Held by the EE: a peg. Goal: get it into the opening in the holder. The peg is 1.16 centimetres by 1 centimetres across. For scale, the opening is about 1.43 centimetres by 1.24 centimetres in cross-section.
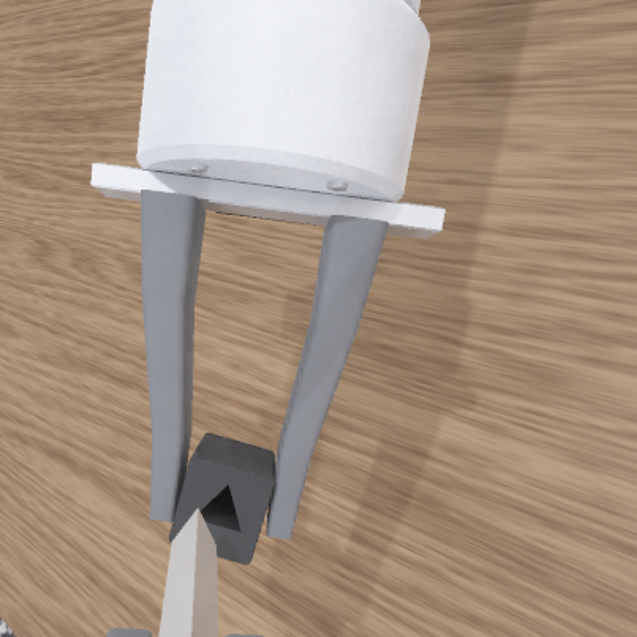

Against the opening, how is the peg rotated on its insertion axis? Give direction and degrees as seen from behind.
Anticlockwise 9.0°
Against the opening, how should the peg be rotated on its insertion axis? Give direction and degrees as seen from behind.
Clockwise 9.0°
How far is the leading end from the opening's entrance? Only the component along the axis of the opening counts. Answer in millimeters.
16.8 mm
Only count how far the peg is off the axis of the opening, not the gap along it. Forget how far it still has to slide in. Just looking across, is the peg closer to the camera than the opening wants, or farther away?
farther away
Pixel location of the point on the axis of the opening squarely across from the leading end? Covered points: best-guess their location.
(215, 529)
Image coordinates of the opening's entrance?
(220, 511)
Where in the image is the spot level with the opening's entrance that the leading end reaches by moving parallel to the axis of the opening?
(202, 513)
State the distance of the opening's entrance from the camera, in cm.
19.8 cm
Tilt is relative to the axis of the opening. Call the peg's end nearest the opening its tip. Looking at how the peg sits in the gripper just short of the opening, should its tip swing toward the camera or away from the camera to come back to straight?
Its tip should swing 1.9° away from the camera.
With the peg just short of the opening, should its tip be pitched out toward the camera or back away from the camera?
Back away from the camera
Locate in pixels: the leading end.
(195, 531)
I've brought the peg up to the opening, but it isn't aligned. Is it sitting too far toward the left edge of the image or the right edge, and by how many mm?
The left edge, 4.8 mm
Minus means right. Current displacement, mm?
4.8 mm
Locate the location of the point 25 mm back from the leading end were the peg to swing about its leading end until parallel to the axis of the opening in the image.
(183, 565)
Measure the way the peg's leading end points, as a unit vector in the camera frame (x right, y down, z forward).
[-0.02, -0.29, 0.96]
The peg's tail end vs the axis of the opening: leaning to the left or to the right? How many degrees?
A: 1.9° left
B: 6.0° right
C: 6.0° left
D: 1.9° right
B
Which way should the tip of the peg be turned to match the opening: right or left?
Right
